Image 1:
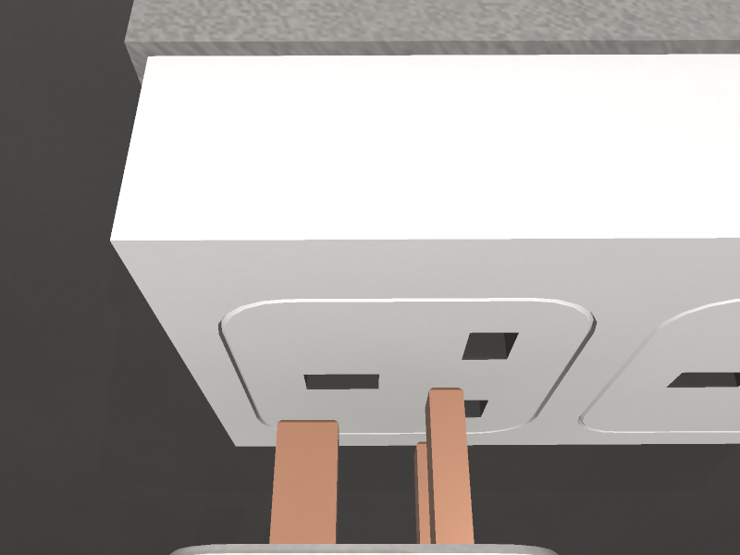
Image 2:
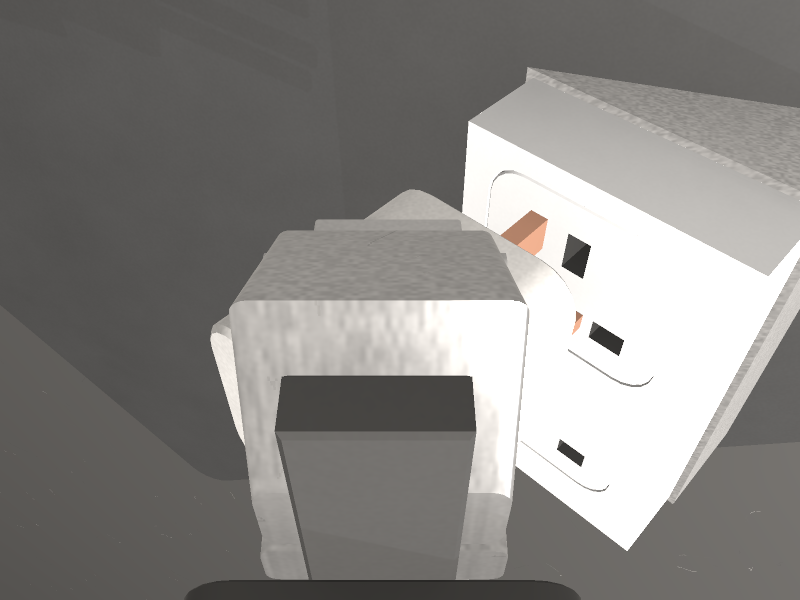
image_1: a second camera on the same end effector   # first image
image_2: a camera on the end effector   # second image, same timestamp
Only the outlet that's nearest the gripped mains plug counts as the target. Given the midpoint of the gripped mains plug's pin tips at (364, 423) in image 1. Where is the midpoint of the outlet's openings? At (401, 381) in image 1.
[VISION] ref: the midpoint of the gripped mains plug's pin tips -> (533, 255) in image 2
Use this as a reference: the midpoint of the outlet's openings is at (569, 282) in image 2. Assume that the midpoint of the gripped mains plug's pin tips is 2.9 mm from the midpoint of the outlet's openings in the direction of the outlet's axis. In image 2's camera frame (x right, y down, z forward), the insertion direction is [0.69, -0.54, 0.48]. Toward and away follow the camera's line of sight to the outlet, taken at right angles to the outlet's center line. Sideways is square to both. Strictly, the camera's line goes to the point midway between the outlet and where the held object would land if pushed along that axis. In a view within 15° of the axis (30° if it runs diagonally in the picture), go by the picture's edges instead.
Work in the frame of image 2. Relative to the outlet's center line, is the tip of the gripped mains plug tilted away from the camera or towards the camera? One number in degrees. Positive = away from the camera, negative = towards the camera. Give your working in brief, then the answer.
If it were straight, the gripped mains plug would be seen about 51° from end-on
It's seen about 51° from end-on
Its rear end leans 51 - 51 = 0°
Answer: 0
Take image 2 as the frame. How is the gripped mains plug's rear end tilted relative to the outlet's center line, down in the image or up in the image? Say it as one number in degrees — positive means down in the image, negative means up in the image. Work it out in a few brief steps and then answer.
Tip at (533, 255)
10 mm back along its center line: (503, 280)
If it were straight, that would be at (503, 280)
The difference has a component of 0.3 px down in the image
At about 5.0 px/mm, that's 0.3 / 5.0 = 0.1 mm
Its rear end leans asin(0.1 / 10) = 1° that way, so its tip points up in the image
Answer: 1
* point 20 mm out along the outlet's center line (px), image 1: (406, 549)
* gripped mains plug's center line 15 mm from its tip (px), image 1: (364, 541)
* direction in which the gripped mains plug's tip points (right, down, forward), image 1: [0.00, -0.87, 0.49]
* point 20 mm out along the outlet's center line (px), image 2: (510, 336)
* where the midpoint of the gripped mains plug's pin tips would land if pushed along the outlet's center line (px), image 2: (541, 247)
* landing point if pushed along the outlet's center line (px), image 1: (364, 402)
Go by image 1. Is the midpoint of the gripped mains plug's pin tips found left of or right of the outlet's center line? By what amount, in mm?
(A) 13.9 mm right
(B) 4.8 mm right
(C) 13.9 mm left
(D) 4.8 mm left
D
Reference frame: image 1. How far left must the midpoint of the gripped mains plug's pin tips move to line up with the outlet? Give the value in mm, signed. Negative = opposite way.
-4.8
